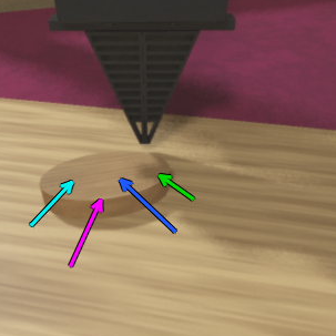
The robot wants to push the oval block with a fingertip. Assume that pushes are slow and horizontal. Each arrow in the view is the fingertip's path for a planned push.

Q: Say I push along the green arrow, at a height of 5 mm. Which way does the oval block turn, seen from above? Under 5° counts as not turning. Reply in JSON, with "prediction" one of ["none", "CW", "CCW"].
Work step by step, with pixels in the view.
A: The push goes from (192, 198) to (160, 175).
In the view, it goes mostly left.
The center of mass is at (107, 183).
The push's line passes above the center of mass.
Pushing left, above the center of mass, turns it counterclockwise.
Answer: {"prediction": "CCW"}
